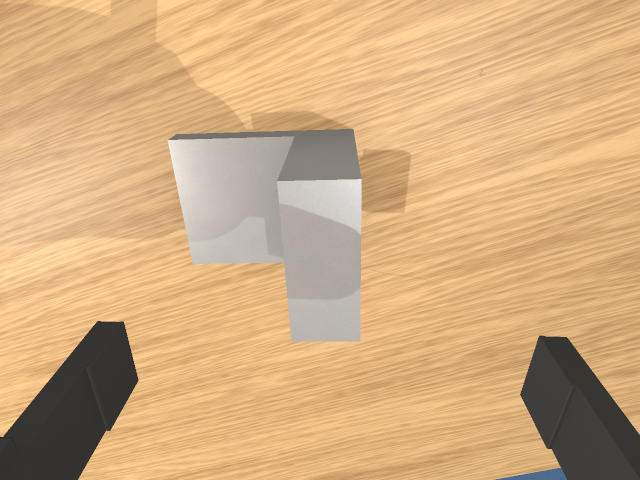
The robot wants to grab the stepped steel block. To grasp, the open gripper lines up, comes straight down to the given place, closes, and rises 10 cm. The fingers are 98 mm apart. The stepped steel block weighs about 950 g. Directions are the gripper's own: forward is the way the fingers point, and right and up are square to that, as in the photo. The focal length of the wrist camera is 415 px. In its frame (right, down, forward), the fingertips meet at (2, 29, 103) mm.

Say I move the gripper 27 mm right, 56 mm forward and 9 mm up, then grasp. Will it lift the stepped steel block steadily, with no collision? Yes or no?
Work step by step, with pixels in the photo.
Open fingertips: (271, 227) and (548, 234)
Their height above the table: 42 mm
Way in: clear.
The fingers overlap it by 23 mm from their tips.
Width at the pads: 23 mm
Once gripped, the pads press on it head-on.
Weight: about 950 g
Center of mass: (301, 217), 11 mm horizontally from the middle of where it's gripped
The pads can hold that.
Answer: Yes

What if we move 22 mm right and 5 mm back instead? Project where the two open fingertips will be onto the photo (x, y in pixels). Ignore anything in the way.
(214, 369) and (634, 385)

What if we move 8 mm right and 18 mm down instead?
(175, 404) and (543, 419)

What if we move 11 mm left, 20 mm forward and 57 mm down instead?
(157, 433) and (433, 445)

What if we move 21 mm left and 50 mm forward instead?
(136, 254) and (410, 262)
